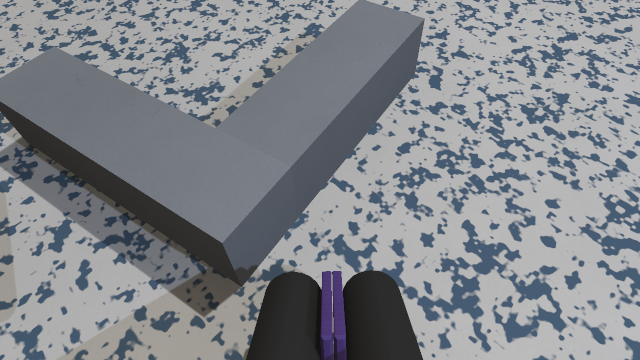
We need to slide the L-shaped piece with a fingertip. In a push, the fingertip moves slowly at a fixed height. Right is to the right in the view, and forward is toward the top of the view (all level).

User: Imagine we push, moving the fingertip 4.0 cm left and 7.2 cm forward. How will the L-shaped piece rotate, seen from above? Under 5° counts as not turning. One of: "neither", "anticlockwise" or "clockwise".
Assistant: clockwise
